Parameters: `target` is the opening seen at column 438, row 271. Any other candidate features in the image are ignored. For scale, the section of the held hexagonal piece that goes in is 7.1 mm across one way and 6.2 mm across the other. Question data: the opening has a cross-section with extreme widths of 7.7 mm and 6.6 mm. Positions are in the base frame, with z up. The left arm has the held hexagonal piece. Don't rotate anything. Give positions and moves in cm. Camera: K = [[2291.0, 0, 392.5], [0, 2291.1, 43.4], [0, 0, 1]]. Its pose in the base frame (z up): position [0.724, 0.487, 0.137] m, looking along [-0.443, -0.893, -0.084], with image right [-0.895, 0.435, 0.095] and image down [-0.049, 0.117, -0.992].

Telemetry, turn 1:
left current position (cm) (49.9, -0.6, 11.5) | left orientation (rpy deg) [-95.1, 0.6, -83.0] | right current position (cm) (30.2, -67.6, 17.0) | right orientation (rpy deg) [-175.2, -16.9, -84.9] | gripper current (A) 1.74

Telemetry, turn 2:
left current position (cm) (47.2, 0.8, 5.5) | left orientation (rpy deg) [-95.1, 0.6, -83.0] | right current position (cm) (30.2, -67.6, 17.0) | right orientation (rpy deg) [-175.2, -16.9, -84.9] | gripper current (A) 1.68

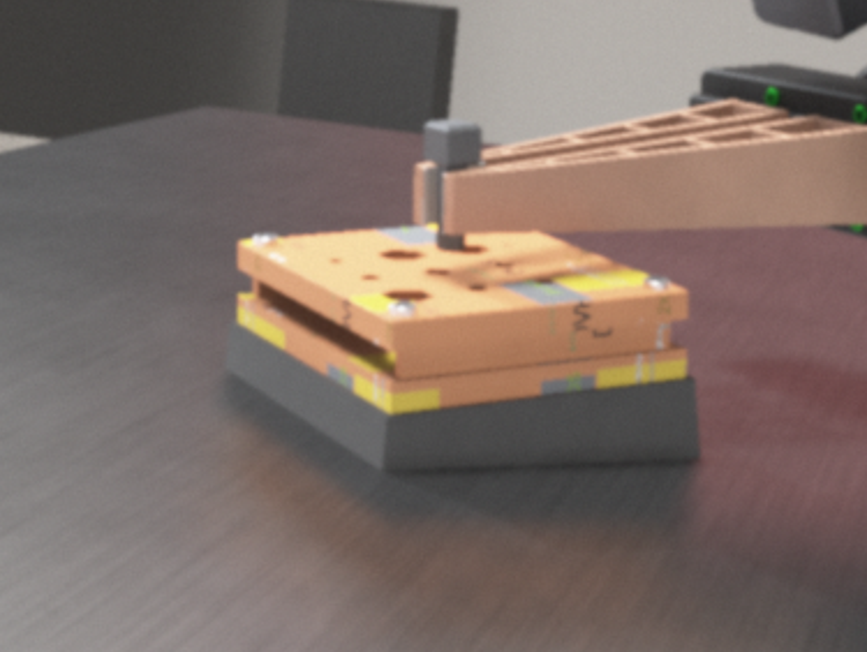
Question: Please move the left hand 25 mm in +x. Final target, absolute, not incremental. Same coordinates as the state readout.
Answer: (49.7, 0.8, 5.5)
